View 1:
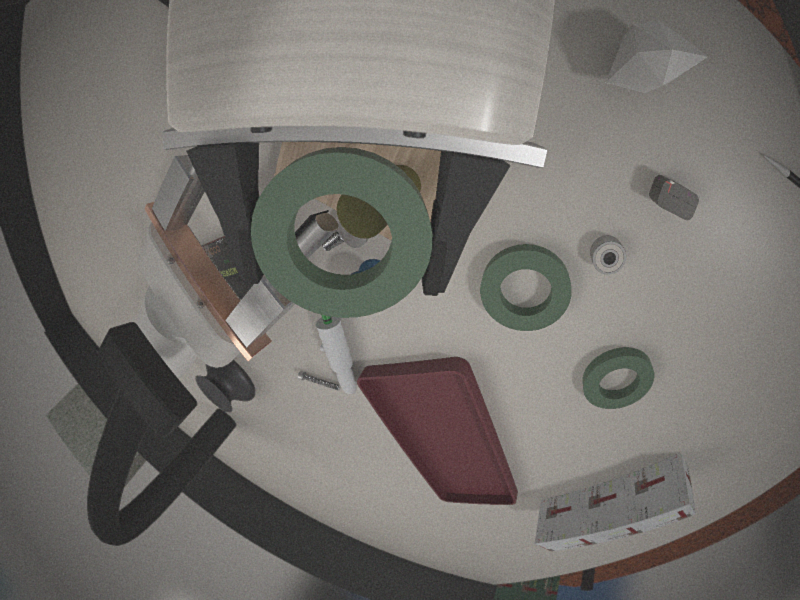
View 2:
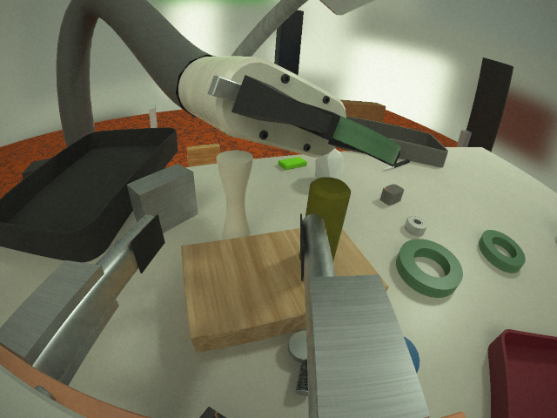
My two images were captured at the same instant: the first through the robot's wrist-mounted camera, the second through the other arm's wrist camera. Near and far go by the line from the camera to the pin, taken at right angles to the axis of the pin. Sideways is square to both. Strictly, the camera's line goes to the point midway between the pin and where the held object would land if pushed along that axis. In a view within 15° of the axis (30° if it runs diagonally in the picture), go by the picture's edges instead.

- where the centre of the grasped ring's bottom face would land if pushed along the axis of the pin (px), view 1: (370, 211)
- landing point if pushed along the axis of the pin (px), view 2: (334, 180)
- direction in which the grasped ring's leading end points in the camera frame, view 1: [-0.02, -0.57, 0.82]
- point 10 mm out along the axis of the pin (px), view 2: (334, 165)
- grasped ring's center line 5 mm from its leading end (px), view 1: (340, 239)
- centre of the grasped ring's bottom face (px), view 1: (342, 232)
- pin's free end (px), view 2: (331, 184)
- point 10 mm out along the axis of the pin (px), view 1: (345, 224)
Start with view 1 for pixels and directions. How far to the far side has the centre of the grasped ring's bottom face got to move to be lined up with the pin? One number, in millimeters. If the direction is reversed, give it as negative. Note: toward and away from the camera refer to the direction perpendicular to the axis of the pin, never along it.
5
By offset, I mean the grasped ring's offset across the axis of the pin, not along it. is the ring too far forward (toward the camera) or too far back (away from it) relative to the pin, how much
too far forward, 5 mm
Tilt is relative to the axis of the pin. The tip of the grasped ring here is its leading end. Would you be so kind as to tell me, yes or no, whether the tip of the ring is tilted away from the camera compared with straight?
Yes
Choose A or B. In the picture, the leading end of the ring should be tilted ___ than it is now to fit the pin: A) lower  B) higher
A
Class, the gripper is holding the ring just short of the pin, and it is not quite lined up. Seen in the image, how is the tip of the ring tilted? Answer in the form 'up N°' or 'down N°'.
up 14°
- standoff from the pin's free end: 21 mm
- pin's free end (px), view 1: (357, 215)
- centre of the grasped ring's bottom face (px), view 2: (341, 140)
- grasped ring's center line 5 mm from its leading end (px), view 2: (345, 131)
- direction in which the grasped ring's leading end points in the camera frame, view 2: [-0.35, 0.88, 0.32]
